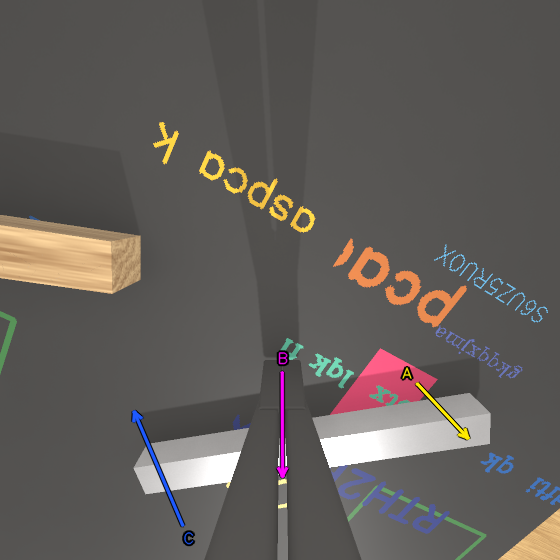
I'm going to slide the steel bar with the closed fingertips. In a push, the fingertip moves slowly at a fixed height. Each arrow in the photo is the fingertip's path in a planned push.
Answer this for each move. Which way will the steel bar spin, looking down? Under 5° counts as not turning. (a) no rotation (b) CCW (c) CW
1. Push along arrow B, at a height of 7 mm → b
